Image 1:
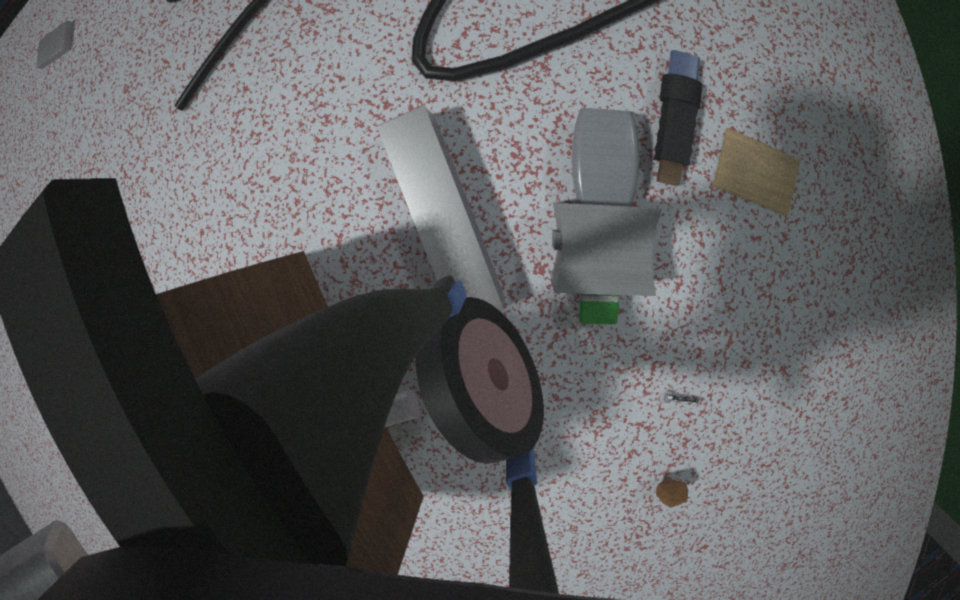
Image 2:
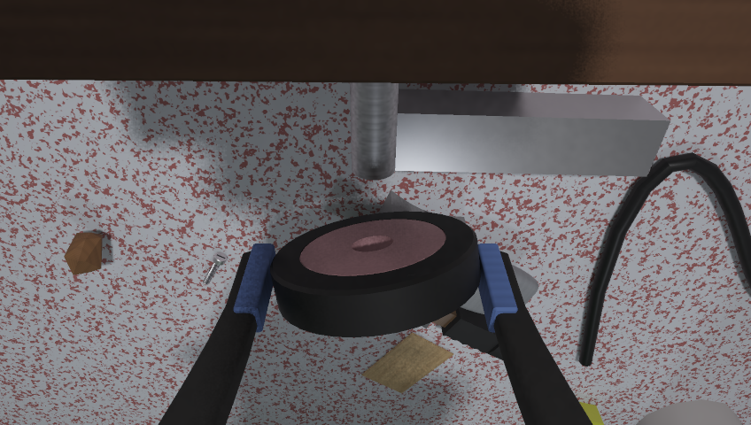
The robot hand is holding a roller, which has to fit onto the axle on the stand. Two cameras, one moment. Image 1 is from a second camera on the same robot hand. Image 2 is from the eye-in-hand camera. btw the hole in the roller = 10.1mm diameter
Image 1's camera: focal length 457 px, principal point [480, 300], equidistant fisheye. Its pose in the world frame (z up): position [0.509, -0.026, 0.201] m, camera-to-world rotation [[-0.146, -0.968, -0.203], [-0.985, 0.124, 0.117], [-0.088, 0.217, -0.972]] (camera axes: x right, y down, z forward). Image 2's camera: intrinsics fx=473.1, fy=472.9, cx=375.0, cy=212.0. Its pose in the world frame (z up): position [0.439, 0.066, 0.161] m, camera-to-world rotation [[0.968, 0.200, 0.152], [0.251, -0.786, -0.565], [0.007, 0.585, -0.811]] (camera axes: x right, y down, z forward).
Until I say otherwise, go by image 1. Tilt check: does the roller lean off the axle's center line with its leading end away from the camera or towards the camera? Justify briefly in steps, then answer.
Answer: If it were straight, the roller would be seen about 76° from end-on
It's seen about 56° from end-on
Its rear end leans 76 - 56 = 20° towards the camera, so its leading end points away from the camera
Answer: Away
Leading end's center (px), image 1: [472, 384]
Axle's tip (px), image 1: [413, 403]
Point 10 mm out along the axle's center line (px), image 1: [441, 394]
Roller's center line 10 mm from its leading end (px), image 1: [498, 374]
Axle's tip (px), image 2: [373, 168]
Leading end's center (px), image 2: [372, 243]
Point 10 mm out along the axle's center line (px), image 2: [372, 206]
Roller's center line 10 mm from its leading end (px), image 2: [378, 281]
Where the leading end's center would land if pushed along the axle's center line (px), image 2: [373, 170]
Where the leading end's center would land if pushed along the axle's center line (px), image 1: [412, 404]
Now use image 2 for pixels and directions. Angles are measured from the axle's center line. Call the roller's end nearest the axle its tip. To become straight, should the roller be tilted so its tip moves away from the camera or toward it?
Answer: It should be tilted so its tip moves toward the camera.
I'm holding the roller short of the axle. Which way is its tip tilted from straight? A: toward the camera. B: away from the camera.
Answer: B
